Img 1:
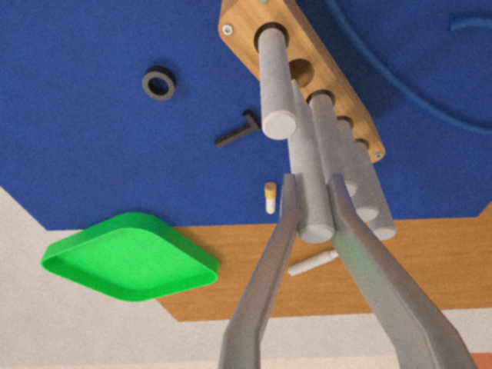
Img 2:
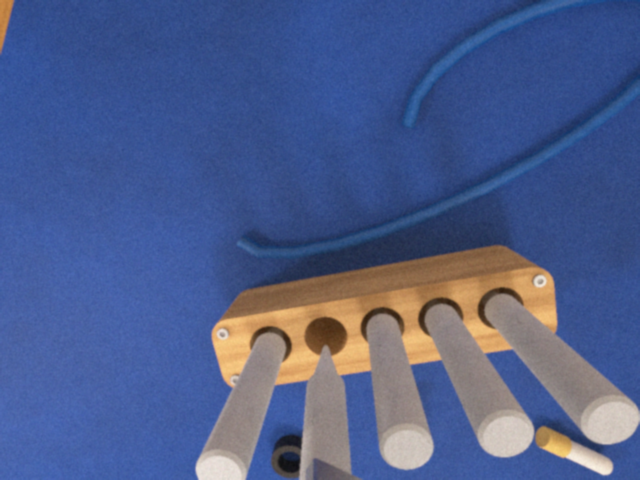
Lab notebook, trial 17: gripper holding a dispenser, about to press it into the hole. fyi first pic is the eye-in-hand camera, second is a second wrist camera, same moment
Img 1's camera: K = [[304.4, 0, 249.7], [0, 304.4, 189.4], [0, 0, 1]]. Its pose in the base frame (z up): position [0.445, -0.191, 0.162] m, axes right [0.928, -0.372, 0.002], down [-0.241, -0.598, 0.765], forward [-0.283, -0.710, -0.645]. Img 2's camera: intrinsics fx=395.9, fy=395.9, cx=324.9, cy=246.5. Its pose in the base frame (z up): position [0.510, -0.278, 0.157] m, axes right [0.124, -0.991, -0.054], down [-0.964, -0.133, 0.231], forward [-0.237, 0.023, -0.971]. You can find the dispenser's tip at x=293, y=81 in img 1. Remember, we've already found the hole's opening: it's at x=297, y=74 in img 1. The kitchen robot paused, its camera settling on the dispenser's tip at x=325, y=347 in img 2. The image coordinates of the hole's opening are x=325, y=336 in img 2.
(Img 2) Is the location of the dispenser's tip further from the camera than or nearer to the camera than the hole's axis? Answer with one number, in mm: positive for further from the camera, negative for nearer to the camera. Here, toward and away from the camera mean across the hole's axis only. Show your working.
Img 2: tip at x=325, y=347, hole at x=325, y=336
Img 1: tip at x=293, y=81, hole at x=297, y=74
Let g be the gap along the axis, d the offset away from img 2's camera, and s the offset to the right in img 2
s ≈ 0.5 mm
In img 2 it looks 4.1 mm out along the axis: 0.44 g + 0.9 d = 4.1
In img 1 it looks -2.6 mm across the axis (right is positive): -0.99 d + 0.11 s = -2.6
Solving: g = 3.8 mm, d = 2.7 mm
So: +2.7
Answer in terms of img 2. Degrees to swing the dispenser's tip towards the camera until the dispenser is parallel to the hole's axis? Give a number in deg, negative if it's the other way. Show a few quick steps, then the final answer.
If it were straight, the dispenser would be seen about 28° from end-on
It's seen about 29° from end-on
Its rear end leans 29 - 28 = 1° further from the camera, so its tip points nearer to the camera
So: -1
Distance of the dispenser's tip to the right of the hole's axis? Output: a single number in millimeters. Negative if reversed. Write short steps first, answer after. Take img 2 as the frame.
Tip at x=325, y=347, hole at x=325, y=336
Gap along the axis ≈ 3.9 mm
Pushed straight in, it lands at x=326, y=343
Its miss has a component of 1.2 px to the right
Scale that way ≈ 2.47 px/mm
Offset = 1.2 / 2.47 = 0.5 mm
So: +0.5
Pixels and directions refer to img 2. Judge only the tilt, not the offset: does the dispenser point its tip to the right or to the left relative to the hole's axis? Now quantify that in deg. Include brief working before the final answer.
Tip at x=325, y=347
50 mm back along its center line: x=325, y=440
If it were straight, that would be at x=316, y=435
The difference has a component of 10.0 px to the right
At about 3.66 px/mm, that's 10.0 / 3.66 = 2.7 mm
Its rear end leans asin(2.7 / 50) = 3° that way, so its tip points to the left
So: 3° left
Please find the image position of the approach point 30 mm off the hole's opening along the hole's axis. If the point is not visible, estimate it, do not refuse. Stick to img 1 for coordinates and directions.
x=304, y=107
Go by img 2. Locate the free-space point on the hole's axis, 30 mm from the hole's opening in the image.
x=321, y=377
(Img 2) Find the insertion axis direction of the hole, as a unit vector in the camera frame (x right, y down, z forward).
[0.05, -0.23, 0.97]
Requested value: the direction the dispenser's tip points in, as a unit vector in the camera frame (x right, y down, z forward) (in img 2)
[0.00, -0.26, 0.97]
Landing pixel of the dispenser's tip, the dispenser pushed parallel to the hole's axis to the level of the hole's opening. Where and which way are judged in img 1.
x=293, y=77
